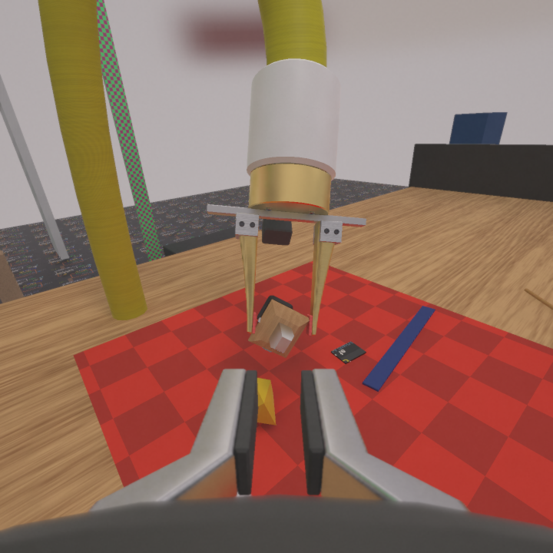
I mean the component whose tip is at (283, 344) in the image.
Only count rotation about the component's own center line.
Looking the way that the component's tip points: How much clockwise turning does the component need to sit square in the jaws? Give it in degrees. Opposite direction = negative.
25
